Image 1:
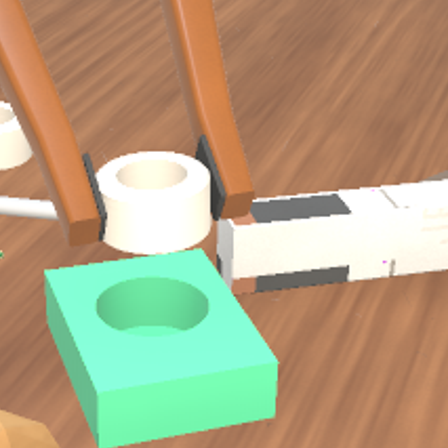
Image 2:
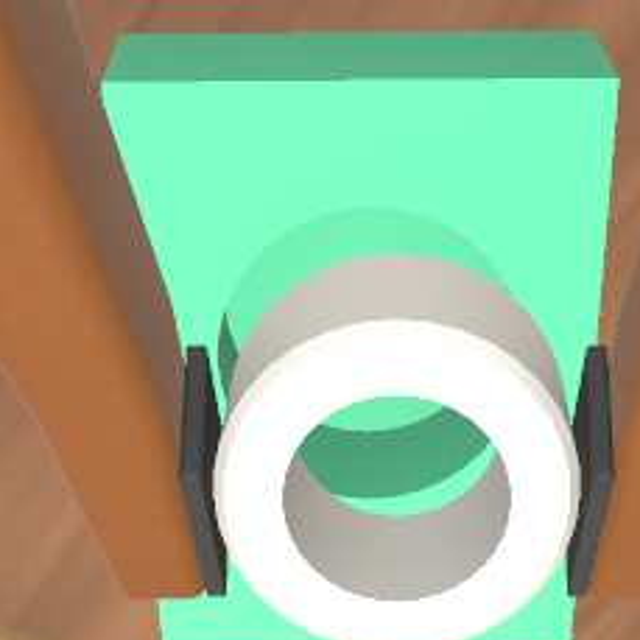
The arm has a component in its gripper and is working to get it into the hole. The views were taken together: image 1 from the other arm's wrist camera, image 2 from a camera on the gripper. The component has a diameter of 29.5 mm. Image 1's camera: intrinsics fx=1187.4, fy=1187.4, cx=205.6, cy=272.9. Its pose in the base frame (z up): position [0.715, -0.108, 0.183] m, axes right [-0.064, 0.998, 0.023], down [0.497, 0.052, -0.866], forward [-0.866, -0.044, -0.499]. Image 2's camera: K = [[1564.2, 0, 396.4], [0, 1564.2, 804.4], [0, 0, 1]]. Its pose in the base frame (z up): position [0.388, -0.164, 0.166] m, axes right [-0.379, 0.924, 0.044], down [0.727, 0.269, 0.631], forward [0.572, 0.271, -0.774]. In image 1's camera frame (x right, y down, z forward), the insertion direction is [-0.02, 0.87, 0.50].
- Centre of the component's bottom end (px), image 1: (154, 226)
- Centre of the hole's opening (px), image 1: (152, 305)
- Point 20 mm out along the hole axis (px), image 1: (152, 239)
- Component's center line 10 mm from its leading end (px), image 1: (152, 191)
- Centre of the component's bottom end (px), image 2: (396, 421)
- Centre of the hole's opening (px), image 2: (371, 361)
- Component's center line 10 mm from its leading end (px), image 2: (396, 474)
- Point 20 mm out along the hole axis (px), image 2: (378, 453)
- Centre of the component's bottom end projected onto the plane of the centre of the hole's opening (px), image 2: (387, 324)
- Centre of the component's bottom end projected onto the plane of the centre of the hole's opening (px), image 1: (154, 297)

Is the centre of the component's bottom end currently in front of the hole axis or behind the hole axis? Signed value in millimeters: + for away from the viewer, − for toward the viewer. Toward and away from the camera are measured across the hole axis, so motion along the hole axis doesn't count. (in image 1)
4.1

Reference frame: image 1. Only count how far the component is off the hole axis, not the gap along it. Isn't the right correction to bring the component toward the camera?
Yes

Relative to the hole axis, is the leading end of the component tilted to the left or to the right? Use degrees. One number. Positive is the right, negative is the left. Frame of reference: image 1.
3

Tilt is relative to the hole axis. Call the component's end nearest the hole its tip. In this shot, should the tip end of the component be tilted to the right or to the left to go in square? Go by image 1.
It should be tilted to the left.

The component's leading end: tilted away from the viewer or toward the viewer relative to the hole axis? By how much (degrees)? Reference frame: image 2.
Away, 1°

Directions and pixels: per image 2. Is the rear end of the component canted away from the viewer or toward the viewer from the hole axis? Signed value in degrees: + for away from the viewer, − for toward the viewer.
-1
